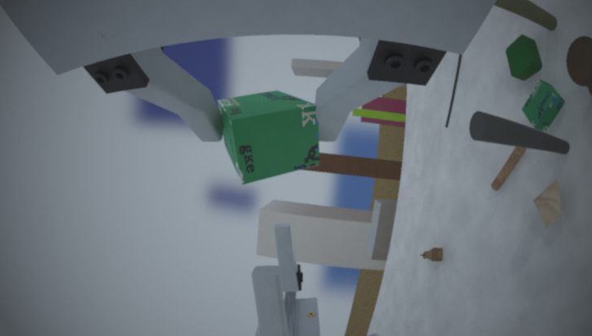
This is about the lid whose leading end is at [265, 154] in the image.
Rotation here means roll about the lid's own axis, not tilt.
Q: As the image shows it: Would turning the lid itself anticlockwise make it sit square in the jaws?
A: no
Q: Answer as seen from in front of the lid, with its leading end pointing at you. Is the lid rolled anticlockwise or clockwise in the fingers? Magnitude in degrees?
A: clockwise, 24 deg
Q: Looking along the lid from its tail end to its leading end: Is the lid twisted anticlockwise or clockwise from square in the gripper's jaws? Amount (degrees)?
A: anticlockwise, 24 deg
